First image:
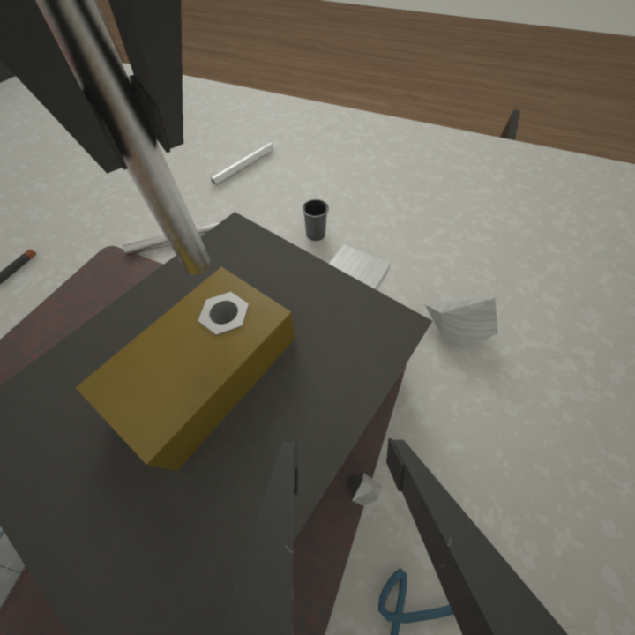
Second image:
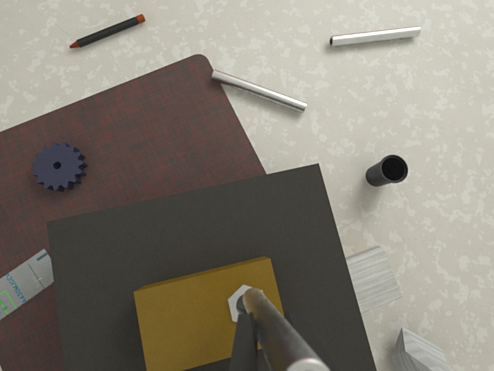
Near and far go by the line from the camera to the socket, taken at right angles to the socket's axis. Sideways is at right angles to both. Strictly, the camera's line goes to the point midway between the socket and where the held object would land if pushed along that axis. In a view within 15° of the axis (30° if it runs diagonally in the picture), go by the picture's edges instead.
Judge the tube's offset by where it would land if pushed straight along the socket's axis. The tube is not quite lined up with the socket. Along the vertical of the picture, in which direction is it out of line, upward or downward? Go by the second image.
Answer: Upward
